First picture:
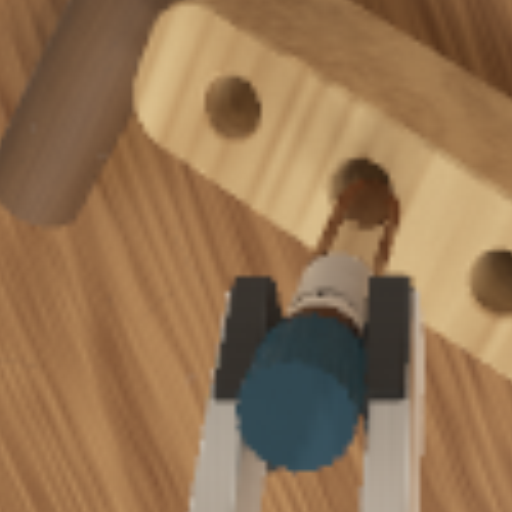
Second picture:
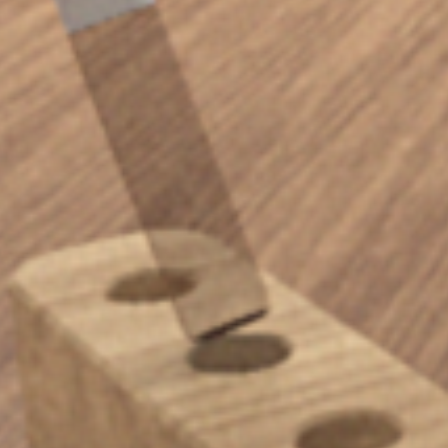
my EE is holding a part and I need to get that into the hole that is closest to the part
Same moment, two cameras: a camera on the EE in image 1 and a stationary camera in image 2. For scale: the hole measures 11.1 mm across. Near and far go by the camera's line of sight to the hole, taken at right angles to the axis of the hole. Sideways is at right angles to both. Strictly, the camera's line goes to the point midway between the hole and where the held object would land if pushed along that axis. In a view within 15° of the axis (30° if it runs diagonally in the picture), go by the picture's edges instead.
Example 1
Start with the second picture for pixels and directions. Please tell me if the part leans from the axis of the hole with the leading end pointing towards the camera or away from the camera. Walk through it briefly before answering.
If it were straight, the part would be seen about 69° from end-on
It's seen about 83° from end-on
Its rear end leans 83 - 69 = 14° away from the camera, so its leading end points towards the camera
Final answer: Towards

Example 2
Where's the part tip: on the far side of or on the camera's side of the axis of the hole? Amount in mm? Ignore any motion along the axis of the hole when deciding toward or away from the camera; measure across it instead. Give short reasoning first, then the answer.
The second picture: leading end at (231, 326), hole at (240, 353)
The first picture: leading end at (368, 209), hole at (360, 193)
Let g be the gap along the axis, d the offset away from the second picture's camera, and s the offset to the right in the second picture
s ≈ -0.8 mm
In the second picture it looks 3.1 mm out along the axis: 0.93 g + 0.38 d = 3.1
In the first picture it looks 2.9 mm across the axis (down is positive): 0.99 d + 0.15 s = 2.9
Solving: g = 2.1 mm, d = 3.1 mm
Final answer: Far side, 3.1 mm

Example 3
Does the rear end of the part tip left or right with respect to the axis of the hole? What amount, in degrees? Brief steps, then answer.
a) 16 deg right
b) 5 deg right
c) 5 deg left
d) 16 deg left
Leading end at (231, 326)
30 mm back along its center line: (134, 77)
If it were straight, that would be at (208, 70)
The difference has a component of 75.4 px left
At about 9.25 px/mm, that's 75.4 / 9.25 = 8.2 mm
Its rear end leans asin(8.2 / 30) = 16° that way, so its leading end points right
Final answer: d
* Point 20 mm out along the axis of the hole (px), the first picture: (297, 229)
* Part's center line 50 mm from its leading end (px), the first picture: (326, 328)
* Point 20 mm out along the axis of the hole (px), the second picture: (225, 183)
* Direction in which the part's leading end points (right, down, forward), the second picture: [0.34, 0.93, 0.09]
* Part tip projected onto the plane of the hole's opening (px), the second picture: (232, 344)
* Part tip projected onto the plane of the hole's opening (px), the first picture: (374, 205)
